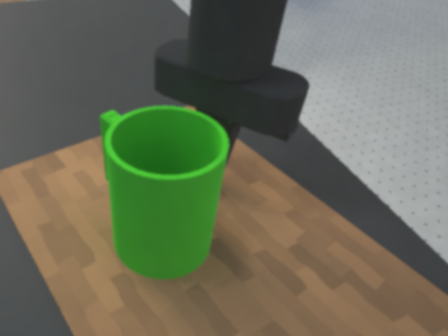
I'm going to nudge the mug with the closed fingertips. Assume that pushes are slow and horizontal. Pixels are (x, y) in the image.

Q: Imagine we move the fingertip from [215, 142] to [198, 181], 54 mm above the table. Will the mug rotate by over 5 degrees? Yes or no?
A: Yes
